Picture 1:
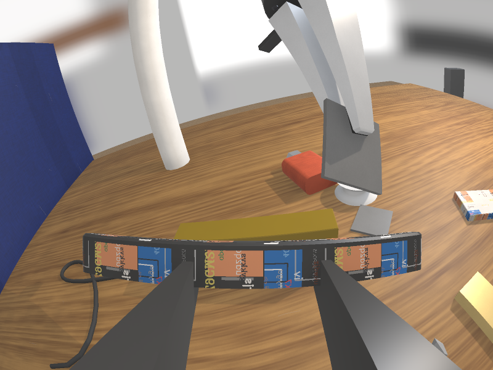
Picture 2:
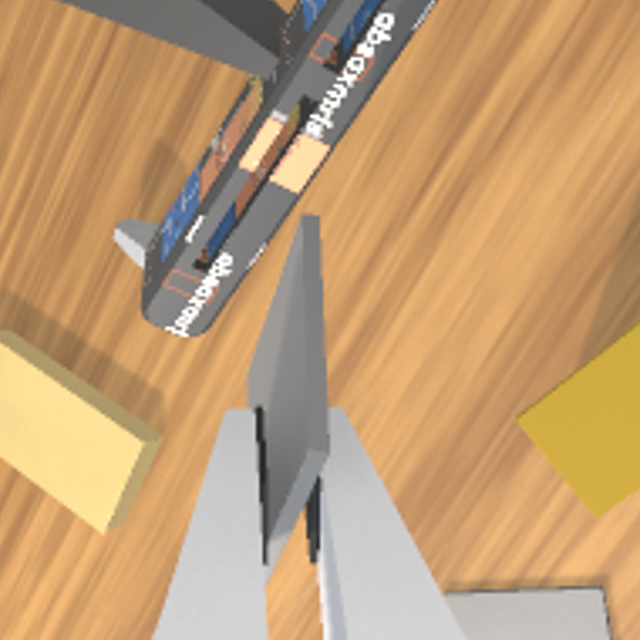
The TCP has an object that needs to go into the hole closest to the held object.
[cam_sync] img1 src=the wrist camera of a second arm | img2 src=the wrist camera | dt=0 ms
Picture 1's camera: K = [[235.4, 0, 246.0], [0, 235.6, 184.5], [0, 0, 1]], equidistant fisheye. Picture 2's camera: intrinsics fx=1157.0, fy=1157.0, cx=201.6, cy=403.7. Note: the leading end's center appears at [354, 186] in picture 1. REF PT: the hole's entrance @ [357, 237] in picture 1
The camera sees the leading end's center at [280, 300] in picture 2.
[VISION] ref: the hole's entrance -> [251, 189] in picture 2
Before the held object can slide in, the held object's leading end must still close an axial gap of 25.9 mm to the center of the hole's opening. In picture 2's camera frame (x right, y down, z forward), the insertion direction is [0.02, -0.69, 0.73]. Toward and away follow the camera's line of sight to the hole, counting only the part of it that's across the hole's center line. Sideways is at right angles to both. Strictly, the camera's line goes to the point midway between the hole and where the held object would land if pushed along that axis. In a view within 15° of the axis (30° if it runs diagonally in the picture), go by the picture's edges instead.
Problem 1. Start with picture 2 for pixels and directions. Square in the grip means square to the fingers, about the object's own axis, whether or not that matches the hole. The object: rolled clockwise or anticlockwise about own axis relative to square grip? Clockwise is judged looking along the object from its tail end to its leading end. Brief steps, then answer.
Across its leading end, its midline runs from [272, 298] to [288, 301]
Square in the fingers, that would run from [272, 300] to [289, 300]
So it's rolled about 12° clockwise
So: Clockwise
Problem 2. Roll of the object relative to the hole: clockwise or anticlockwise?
Anticlockwise
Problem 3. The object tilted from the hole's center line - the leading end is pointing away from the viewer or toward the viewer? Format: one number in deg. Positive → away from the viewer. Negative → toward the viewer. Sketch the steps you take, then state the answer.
If it were straight, the object would be seen about 38° from end-on
It's seen about 48° from end-on
Its tail end leans 48 - 38 = 10° away from the viewer, so its leading end points toward the viewer
So: -10
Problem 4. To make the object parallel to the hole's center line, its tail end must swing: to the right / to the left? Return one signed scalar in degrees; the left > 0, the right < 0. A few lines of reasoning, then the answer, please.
Leading end at [280, 300]
30 mm back along its center line: [282, 441]
If it were straight, that would be at [286, 420]
The difference has a component of 4.2 px to the left
At about 6.4 px/mm, that's 4.2 / 6.4 = 0.7 mm
Its tail end leans asin(0.7 / 30) = 1° that way, so its leading end points to the right
So: -1
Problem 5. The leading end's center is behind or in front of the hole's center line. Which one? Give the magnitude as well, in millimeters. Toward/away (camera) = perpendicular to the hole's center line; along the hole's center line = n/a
6.0 mm behind
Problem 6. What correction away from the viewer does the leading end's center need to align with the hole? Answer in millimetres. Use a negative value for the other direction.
-6.0
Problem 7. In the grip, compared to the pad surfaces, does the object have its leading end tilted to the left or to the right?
Right
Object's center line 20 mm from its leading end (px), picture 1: [354, 151]
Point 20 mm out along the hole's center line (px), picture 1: [356, 196]
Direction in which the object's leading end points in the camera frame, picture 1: [-0.16, 0.96, -0.25]
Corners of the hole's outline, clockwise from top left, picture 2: [303, 94], [320, 102], [206, 273], [191, 266]
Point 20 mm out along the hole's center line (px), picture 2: [253, 252]
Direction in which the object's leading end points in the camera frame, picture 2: [0.03, -0.80, 0.60]
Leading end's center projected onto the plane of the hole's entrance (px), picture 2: [276, 215]
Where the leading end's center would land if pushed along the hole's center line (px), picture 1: [356, 236]
